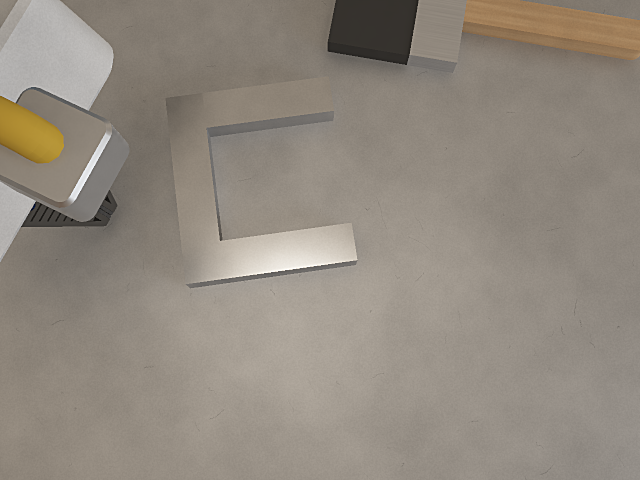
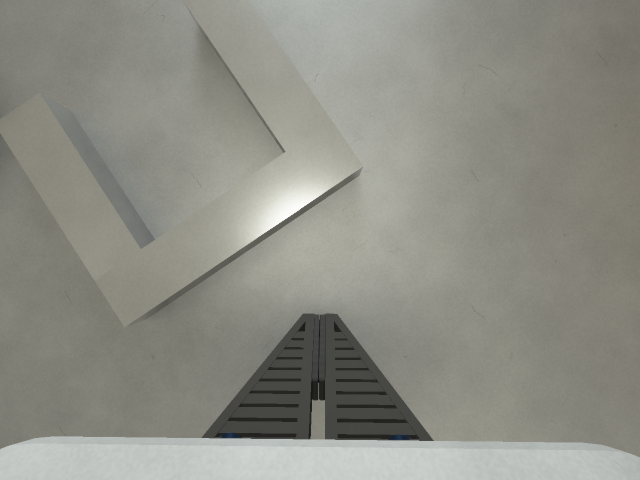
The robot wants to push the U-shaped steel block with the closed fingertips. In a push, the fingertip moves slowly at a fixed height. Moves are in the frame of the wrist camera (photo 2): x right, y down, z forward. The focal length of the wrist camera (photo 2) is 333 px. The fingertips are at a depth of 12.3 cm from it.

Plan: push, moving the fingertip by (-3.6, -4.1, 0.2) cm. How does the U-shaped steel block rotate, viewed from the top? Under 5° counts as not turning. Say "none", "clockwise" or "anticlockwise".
none

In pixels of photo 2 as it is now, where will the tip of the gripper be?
(224, 212)

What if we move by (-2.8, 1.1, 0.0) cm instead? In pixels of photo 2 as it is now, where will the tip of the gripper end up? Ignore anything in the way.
(244, 353)
